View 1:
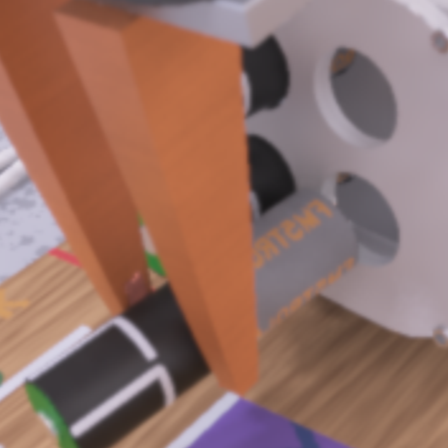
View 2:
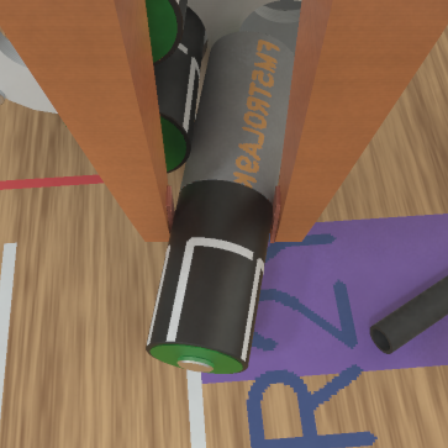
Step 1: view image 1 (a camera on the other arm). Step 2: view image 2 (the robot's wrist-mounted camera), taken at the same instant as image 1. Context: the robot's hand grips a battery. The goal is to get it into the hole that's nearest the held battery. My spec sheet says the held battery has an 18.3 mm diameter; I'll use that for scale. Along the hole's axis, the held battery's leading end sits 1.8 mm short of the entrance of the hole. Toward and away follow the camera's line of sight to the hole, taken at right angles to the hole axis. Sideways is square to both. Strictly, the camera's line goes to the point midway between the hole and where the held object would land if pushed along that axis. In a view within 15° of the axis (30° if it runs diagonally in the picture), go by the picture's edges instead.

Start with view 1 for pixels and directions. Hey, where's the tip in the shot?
[327, 227]

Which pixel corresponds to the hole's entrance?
[358, 219]

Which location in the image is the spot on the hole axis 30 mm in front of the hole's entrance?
[247, 290]

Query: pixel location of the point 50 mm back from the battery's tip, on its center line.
[122, 374]

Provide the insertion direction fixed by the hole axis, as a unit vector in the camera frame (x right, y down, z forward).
[0.73, -0.35, 0.59]

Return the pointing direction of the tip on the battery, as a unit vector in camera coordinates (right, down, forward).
[0.77, -0.47, 0.43]

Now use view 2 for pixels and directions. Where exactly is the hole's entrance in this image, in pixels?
[285, 43]

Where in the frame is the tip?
[252, 61]

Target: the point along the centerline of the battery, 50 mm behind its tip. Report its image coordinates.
[211, 281]

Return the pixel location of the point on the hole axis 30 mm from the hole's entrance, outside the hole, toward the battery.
[283, 153]

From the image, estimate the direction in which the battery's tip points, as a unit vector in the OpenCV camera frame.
[0.17, -0.93, 0.34]

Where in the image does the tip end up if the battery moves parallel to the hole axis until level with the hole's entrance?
[253, 55]

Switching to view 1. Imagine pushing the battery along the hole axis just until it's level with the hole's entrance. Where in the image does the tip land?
[333, 223]

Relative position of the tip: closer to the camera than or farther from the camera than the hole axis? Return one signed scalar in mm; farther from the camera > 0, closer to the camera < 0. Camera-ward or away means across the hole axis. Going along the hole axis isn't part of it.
7

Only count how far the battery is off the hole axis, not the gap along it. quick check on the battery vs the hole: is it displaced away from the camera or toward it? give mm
away from the camera, 7 mm

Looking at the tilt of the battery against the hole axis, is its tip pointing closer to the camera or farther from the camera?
closer

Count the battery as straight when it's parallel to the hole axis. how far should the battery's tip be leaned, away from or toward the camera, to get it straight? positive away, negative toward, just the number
+11°

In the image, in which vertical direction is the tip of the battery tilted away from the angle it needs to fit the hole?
Up

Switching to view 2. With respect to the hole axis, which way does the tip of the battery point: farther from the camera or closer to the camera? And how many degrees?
closer, 10°

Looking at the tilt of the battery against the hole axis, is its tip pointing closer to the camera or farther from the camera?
closer
